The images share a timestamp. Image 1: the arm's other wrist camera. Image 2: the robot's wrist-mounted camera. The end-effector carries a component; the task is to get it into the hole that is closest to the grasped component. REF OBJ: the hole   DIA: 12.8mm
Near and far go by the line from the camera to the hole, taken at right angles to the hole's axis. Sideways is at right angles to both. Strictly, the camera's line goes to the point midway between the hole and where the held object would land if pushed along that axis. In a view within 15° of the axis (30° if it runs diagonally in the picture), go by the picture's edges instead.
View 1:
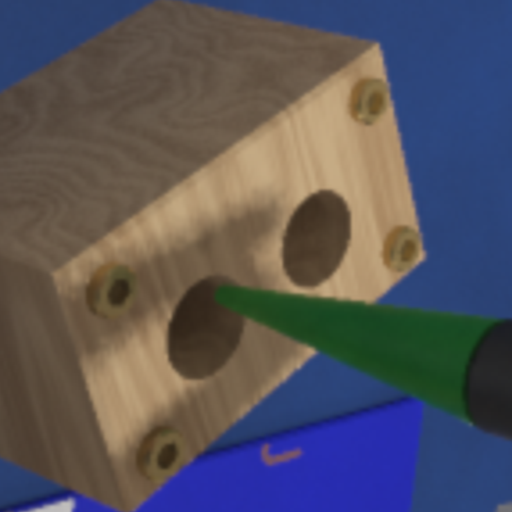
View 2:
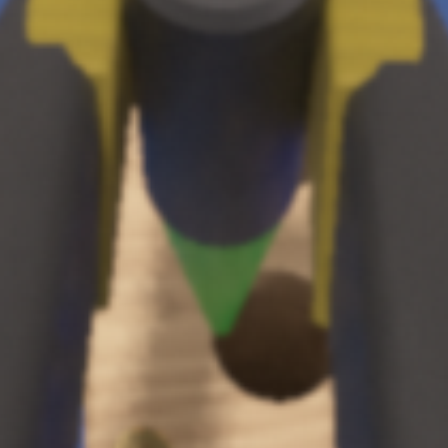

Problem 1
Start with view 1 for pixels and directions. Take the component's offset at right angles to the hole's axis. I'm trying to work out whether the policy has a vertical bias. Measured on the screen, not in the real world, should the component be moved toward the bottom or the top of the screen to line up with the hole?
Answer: Bottom
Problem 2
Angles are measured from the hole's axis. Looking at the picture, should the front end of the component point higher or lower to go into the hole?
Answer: higher
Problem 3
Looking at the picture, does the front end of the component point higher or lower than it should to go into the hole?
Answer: lower
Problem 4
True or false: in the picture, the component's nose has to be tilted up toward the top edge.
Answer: True
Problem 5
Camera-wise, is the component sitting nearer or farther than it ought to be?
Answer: nearer
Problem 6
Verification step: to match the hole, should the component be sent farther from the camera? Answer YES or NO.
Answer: YES
